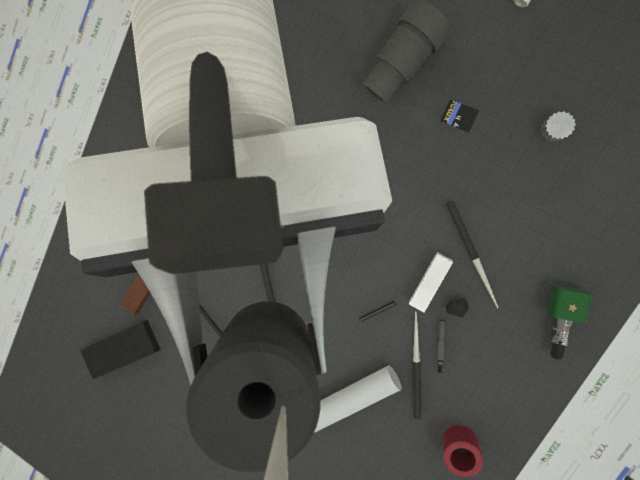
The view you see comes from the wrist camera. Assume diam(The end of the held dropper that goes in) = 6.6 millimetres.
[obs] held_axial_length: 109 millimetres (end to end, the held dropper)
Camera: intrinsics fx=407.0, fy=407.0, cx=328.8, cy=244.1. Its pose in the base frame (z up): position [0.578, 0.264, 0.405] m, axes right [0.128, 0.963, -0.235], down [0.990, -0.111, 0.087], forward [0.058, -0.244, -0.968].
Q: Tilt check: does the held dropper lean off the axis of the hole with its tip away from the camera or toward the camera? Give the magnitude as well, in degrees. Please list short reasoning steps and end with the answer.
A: If it were straight, the held dropper would be seen about 24° from end-on
It's seen about 23° from end-on
Its back end leans 24 - 23 = 1° toward the camera, so its tip points away from the camera
Answer: away, 1°
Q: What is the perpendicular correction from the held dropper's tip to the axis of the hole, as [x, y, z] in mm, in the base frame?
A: [-2.3, -8.2, 2.9]
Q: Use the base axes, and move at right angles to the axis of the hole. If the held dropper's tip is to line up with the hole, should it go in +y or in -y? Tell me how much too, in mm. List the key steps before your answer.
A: Move right ≈ -9.0 mm, along [0.24, 0.92, -0.32]
Move away from the camera ≈ -0.1 mm, along [0.97, -0.23, 0.08]
y: -9.0 × 0.92 + -0.1 × -0.23 = -8.3 mm
Answer: -y, 8.3 mm
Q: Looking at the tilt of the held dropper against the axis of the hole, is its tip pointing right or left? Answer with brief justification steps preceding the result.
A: Tip at (283, 408)
30 mm back along its center line: (278, 457)
If it were straight, that would be at (281, 460)
The difference has a component of 3.5 px left
At about 3.98 px/mm, that's 3.5 / 3.98 = 0.9 mm
Its back end leans asin(0.9 / 30) = 2° that way, so its tip points right
Answer: right
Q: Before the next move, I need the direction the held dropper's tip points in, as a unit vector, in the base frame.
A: [0.03, -0.31, -0.95]
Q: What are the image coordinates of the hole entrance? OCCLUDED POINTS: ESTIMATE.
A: (256, 400)
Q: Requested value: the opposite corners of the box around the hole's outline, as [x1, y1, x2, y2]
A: [237, 381, 275, 419]
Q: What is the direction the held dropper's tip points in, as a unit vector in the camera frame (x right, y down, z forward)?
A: [-0.07, -0.02, 1.00]
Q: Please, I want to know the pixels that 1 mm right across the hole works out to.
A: 3.0
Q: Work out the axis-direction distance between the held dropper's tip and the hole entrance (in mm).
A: 4.0 mm
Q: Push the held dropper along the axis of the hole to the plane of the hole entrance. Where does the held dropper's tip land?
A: (283, 402)
